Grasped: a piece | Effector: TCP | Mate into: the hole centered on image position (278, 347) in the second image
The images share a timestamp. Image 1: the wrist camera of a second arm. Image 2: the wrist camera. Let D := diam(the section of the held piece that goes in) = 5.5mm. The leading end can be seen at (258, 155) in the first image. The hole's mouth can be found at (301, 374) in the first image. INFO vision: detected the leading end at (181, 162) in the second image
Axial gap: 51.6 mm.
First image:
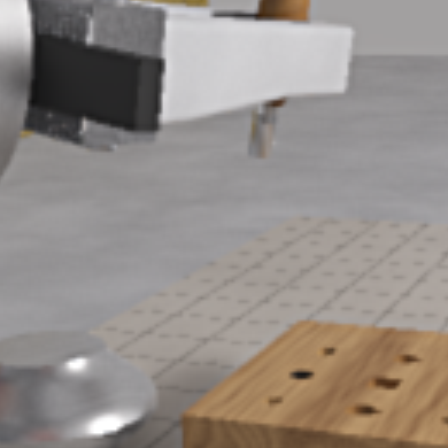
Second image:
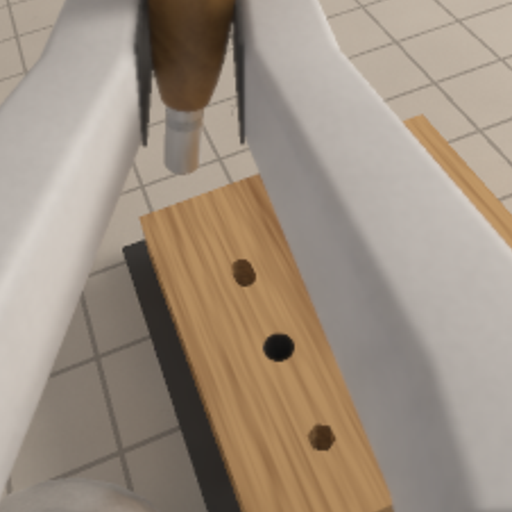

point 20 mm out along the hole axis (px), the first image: (299, 293)
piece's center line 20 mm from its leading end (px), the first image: (273, 69)
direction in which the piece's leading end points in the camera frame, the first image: [-0.18, 0.92, 0.35]
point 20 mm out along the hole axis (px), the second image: (268, 279)
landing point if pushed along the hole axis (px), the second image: (225, 359)
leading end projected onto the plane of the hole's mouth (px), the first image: (264, 368)

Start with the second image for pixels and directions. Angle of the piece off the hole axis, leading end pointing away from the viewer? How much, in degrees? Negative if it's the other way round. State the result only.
-2

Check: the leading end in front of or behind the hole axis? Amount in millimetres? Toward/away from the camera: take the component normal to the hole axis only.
0 mm

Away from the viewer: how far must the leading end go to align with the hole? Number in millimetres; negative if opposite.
0

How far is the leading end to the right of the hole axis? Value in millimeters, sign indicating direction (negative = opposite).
-10

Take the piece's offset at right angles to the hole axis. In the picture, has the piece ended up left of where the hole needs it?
Yes

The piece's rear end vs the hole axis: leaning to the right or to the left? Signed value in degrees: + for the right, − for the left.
12

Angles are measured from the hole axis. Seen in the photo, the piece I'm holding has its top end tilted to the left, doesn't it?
No

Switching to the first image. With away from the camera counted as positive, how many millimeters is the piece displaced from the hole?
5 mm

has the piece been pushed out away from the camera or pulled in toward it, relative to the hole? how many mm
pushed out away from the camera, 5 mm
